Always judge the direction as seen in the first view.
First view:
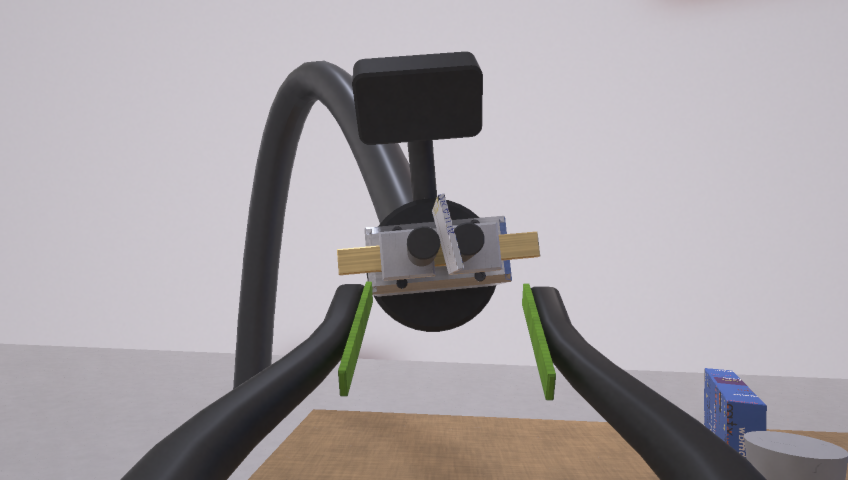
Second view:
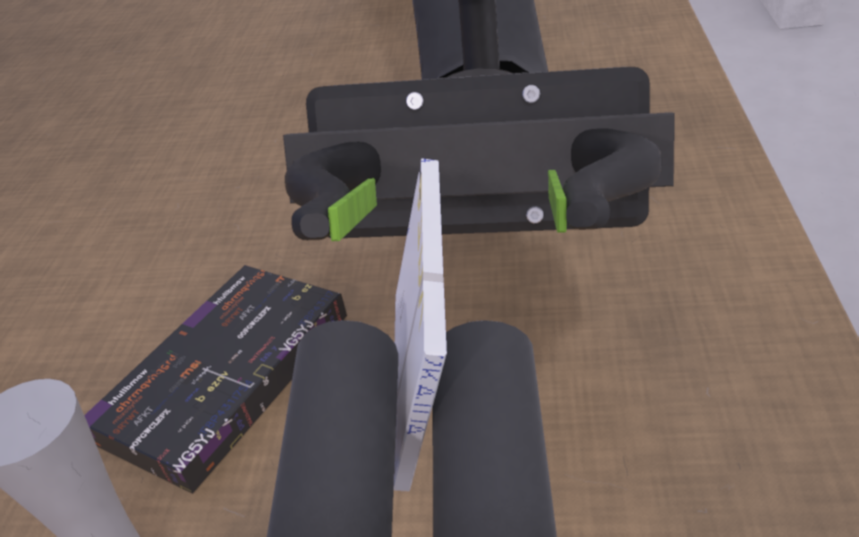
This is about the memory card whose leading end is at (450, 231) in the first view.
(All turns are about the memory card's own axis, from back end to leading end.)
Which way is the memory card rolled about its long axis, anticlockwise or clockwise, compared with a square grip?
anticlockwise
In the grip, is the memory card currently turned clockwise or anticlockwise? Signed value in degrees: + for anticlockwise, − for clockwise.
+9.3
